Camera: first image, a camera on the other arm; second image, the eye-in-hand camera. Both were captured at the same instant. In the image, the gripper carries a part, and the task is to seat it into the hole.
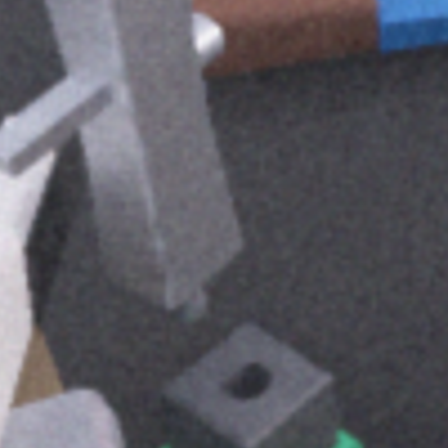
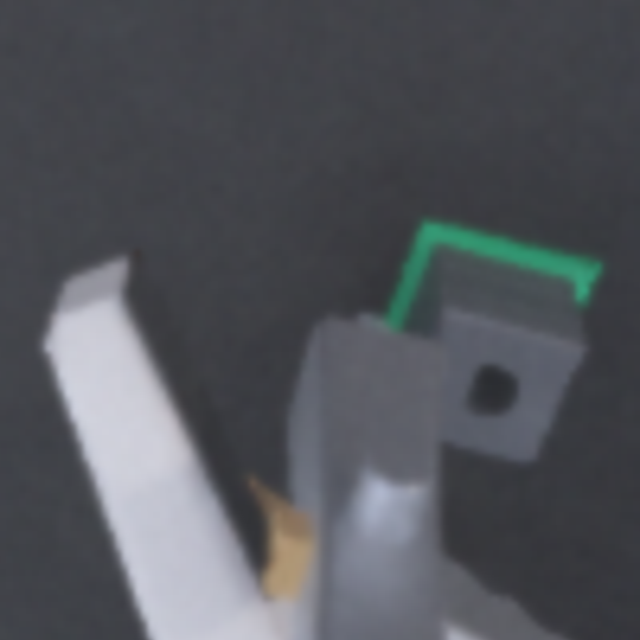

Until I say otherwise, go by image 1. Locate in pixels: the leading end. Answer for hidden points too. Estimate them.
(183, 308)
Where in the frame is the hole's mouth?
(246, 380)
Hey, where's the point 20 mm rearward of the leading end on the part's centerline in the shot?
(146, 127)
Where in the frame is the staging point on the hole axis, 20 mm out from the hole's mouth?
(224, 198)
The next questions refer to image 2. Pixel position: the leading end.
(365, 337)
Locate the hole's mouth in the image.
(488, 391)
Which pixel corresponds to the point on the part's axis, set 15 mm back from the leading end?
(365, 478)
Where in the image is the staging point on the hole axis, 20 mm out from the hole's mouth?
(513, 579)
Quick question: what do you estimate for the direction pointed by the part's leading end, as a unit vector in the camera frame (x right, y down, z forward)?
[-0.01, -0.70, 0.72]
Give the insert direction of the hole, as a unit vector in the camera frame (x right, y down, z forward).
[-0.04, -0.69, 0.73]
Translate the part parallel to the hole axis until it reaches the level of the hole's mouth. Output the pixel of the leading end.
(365, 330)
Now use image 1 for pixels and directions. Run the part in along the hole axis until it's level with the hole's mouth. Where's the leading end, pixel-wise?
(184, 315)
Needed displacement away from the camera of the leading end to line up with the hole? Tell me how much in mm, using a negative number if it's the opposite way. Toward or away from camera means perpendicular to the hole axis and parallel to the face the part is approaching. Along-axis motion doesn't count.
-8.6
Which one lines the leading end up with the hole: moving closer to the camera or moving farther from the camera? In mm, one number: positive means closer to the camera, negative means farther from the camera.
+8.6
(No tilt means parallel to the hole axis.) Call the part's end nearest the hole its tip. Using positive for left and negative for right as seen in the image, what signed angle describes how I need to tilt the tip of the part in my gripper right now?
2.4°
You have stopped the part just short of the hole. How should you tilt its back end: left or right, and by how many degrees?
Right, 2.4°
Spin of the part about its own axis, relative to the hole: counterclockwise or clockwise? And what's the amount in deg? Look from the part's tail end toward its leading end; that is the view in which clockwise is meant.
Can't tell exactly from this view: probably between 15.0° clockwise and 18.0° counterclockwise. I'd look again from closer, or from another side.
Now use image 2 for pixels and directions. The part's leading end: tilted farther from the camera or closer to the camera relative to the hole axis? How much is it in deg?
0.6° closer
